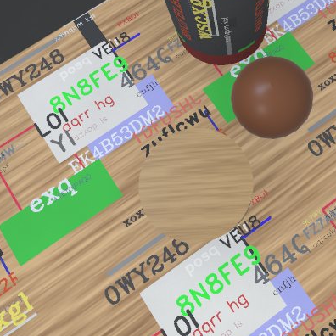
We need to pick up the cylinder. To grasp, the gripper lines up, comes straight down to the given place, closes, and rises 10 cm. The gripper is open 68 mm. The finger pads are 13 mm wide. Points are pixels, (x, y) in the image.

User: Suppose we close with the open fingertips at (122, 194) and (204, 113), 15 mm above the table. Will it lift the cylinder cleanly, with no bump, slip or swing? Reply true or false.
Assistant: false
